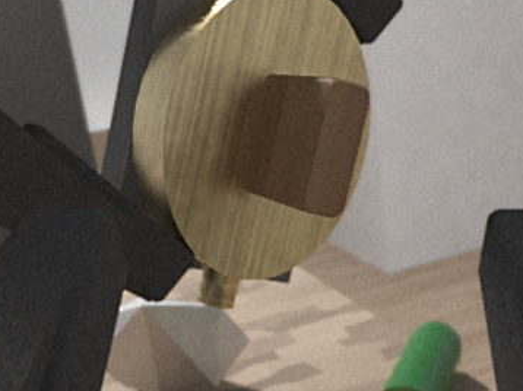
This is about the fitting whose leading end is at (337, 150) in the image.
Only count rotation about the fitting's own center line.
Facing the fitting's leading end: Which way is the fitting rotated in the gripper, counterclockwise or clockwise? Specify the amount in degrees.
Counterclockwise, 29°
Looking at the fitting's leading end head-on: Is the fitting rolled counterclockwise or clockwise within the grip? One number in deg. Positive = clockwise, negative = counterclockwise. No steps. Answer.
-29
